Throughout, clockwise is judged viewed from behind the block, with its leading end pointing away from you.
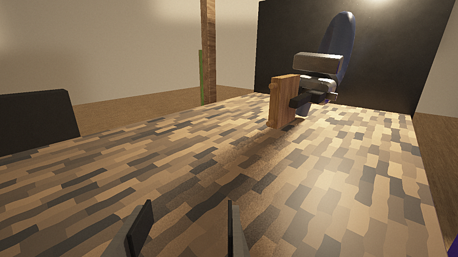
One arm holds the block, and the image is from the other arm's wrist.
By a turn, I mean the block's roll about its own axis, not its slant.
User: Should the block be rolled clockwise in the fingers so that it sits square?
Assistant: No
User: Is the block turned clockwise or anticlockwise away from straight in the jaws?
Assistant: Clockwise
